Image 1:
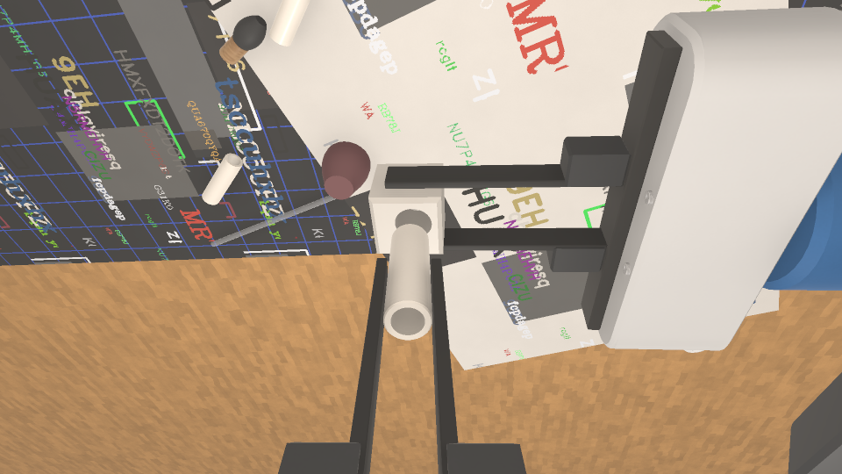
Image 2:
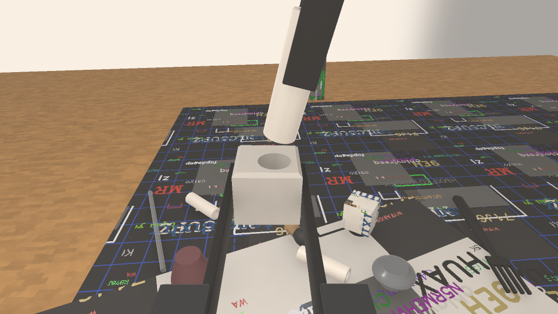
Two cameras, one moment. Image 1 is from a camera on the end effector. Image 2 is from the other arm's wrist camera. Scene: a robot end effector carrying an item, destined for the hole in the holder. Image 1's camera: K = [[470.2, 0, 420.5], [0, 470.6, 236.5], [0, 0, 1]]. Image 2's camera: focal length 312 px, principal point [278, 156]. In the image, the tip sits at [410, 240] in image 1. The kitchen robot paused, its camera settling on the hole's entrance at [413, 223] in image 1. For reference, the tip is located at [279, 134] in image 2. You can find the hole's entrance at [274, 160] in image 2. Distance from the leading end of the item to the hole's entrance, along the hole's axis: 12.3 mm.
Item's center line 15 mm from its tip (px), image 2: [288, 101]
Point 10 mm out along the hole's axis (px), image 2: [274, 139]
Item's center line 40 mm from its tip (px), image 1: [408, 306]
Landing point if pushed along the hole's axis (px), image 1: [412, 219]

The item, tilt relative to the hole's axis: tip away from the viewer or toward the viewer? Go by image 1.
Away
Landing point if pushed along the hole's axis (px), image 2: [278, 161]
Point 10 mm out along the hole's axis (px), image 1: [411, 240]
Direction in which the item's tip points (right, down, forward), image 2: [-0.23, 0.81, 0.54]

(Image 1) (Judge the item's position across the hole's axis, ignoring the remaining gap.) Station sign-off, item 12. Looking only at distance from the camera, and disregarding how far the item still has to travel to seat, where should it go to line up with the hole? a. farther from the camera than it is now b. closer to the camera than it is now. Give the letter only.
a

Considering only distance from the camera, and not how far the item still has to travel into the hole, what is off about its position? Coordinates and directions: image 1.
It is too close to the camera

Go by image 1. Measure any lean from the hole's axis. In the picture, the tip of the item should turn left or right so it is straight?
right

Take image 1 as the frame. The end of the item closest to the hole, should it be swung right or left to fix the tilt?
It should be swung right.

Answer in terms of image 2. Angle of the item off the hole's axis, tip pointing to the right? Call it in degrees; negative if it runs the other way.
-12

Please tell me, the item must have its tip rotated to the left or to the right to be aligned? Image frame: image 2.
To the right.
